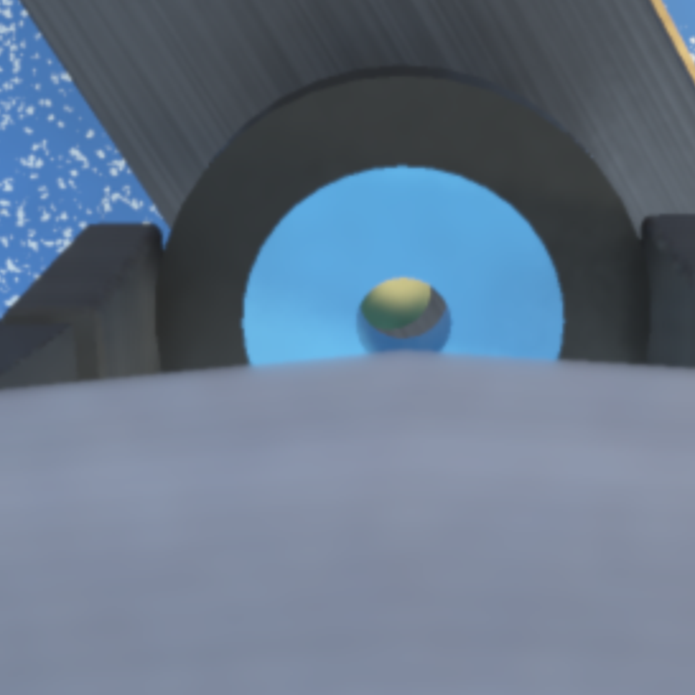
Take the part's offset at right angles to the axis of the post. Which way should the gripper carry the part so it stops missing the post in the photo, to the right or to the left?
It should carry it to the left.
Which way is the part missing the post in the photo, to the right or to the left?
It's missing it to the right.
